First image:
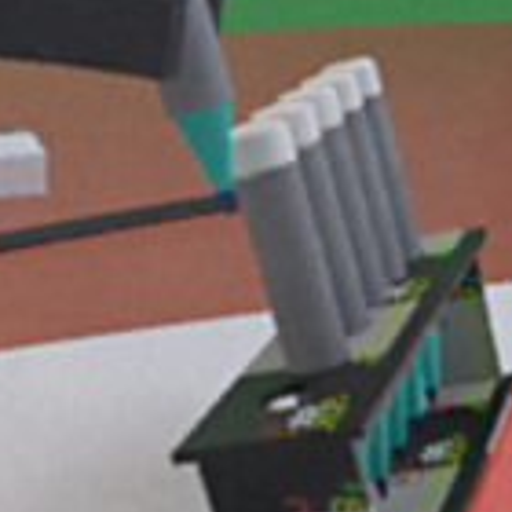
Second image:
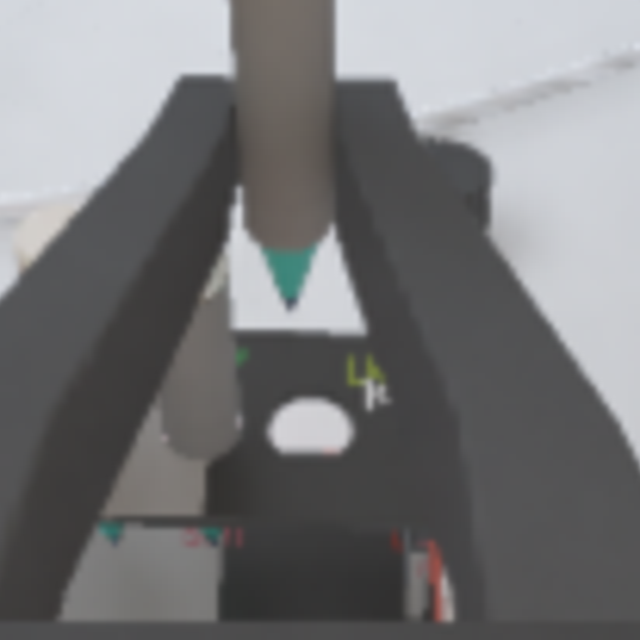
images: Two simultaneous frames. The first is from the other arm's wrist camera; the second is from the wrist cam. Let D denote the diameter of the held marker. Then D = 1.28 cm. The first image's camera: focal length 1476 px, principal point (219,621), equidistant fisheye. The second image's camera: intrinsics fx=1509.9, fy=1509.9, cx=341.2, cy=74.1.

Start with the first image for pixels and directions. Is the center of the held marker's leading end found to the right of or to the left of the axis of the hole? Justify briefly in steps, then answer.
Leading end at (231,215), hole at (292,394)
Gap along the axis ≈ 35.1 mm
Pushed straight in, it lands at (282,391)
Its miss has a component of 9.2 px to the left
Scale that way ≈ 5.32 px/mm
Offset = 9.2 / 5.32 = 1.7 mm
Answer: Left

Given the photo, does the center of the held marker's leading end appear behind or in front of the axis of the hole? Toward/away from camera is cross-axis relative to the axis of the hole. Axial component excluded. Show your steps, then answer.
The first image: leading end at (231,215), hole at (292,394)
The second image: leading end at (290,309), hole at (310,425)
Let g be the gap along the axis, d the offset away from the first image's camera, and s the offset to the right in the first image
s ≈ -1.7 mm
In the first image it looks 34.5 mm out along the axis: 0.95 g + 0.3 d = 34.5
In the second image it looks -2.6 mm across the axis (right is positive): -0.94 d - 0.33 s = -2.6
Solving: g = 35.3 mm, d = 3.4 mm
Answer: Behind

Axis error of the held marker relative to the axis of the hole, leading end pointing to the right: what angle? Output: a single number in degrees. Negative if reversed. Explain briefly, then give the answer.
Leading end at (231,215)
20 mm back along its center line: (200,111)
If it were straight, that would be at (200,111)
The difference has a component of 0.0 px to the right
At about 5.6 px/mm, that's 0.0 / 5.6 = 0.0 mm
Its back end leans asin(0.0 / 20) = 0° that way
Answer: 0

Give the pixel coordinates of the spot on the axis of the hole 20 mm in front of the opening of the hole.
(263,294)

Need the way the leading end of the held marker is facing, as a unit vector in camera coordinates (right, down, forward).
[0.27, 0.86, 0.43]

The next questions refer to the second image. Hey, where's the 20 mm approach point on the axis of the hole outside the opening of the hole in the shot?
(309,354)

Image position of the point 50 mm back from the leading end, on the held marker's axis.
(283,63)

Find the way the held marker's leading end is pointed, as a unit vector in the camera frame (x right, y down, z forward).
[-0.01, 0.72, 0.69]

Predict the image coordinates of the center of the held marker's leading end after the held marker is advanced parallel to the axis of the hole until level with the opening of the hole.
(294,440)

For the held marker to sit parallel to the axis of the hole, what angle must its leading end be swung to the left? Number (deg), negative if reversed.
0

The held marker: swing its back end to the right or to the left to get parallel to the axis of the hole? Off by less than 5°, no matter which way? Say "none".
none
